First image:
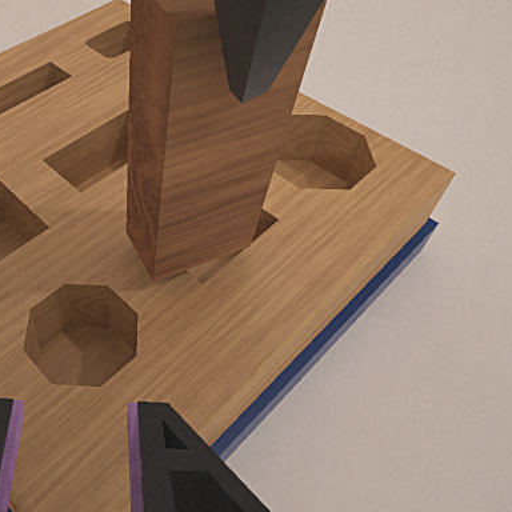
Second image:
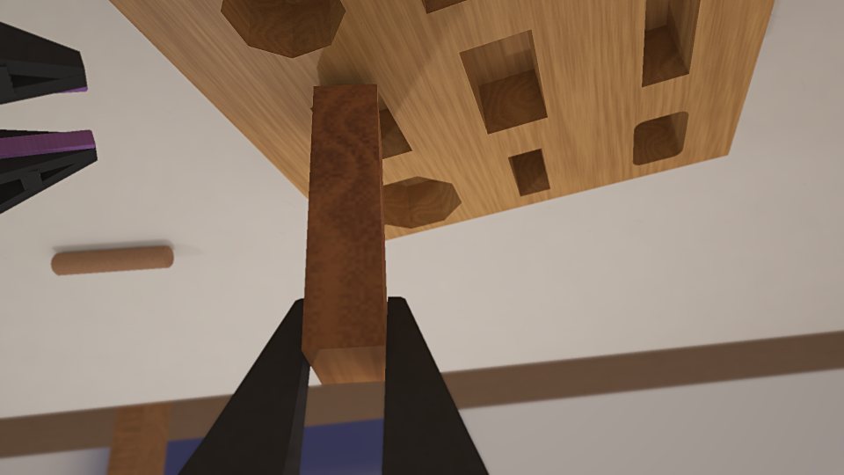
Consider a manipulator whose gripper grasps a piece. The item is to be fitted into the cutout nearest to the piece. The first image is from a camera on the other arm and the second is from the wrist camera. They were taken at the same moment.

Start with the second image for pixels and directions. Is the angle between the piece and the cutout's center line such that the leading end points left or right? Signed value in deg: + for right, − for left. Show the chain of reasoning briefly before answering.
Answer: Leading end at (350, 120)
50 mm back along its center line: (350, 257)
If it were straight, that would be at (357, 256)
The difference has a component of 6.7 px left
At about 3.59 px/mm, that's 6.7 / 3.59 = 1.9 mm
Its back end leans asin(1.9 / 50) = 2° that way, so its leading end points right
Answer: 2

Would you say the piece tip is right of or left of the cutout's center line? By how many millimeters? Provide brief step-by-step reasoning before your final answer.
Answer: Leading end at (350, 120), cutout at (364, 130)
Gap along the axis ≈ 4.9 mm
Pushed straight in, it lands at (350, 108)
Its miss has a component of 13.4 px left
Scale that way ≈ 2.97 px/mm
Offset = 13.4 / 2.97 = 4.5 mm
Answer: 4.5 mm left

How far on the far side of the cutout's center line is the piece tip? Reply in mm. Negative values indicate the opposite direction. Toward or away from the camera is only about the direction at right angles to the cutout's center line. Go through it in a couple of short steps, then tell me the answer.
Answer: The second image: leading end at (350, 120), cutout at (364, 130)
The first image: leading end at (187, 239), cutout at (213, 228)
Let g be the gap along the axis, d the offset away from the second image's camera, and s the offset to the right in the second image
s ≈ -4.5 mm
In the second image it looks -3.6 mm out along the axis: 0.76 g + 0.64 d + 0.01 s = -3.6
In the first image it looks -6.8 mm across the axis (right is positive): 0.82 d - 0.57 s = -6.8
Solving: g = 4.9 mm, d = -11.4 mm
Answer: -11.4

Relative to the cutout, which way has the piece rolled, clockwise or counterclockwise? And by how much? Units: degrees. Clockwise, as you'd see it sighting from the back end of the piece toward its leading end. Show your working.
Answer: Across its leading end, its midline runs from (321, 121) to (379, 119)
Matched to the cutout, that would run from (324, 127) to (377, 112)
So it's rolled about 19° clockwise
Answer: 19 deg clockwise
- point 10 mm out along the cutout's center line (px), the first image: (216, 207)
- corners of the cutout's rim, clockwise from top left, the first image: (146, 237), (222, 181), (279, 219), (202, 284)
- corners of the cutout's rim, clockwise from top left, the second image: (309, 108), (375, 86), (412, 150), (355, 167)
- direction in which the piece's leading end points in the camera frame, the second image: [-0.06, -0.87, 0.48]
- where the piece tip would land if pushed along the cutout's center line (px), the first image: (186, 249)

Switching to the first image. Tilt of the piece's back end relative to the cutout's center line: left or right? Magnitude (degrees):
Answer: 1 deg right

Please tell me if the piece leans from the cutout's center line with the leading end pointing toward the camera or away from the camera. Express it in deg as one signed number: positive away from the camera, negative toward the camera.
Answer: 2

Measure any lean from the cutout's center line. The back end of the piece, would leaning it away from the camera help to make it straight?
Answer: Yes
